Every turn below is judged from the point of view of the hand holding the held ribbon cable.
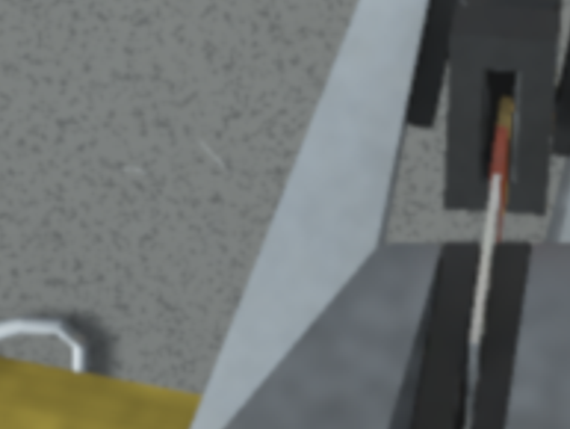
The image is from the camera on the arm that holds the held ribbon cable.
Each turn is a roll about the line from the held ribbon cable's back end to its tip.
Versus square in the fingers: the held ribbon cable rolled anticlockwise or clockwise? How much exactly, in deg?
clockwise, 4°
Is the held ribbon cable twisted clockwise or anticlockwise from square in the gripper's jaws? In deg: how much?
clockwise, 4°
